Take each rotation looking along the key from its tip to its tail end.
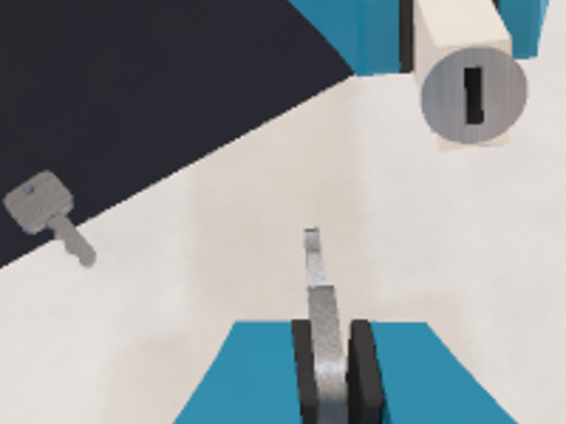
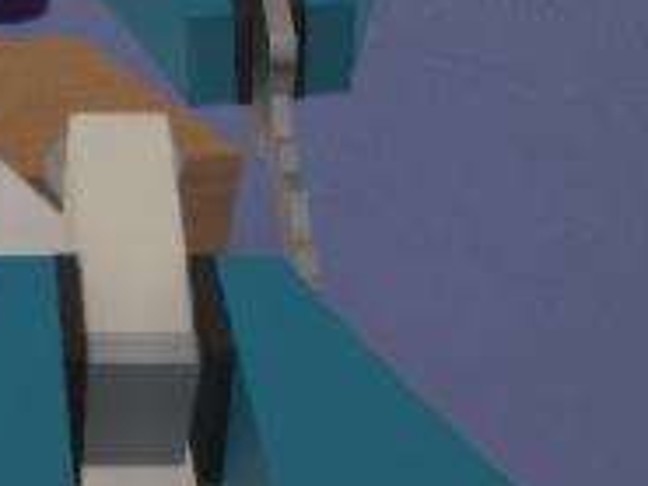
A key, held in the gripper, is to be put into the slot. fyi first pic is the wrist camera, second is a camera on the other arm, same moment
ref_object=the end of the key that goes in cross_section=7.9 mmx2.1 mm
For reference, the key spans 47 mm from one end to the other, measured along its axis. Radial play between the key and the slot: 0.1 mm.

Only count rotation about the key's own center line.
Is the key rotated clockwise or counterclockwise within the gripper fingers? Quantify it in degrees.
6 degrees clockwise
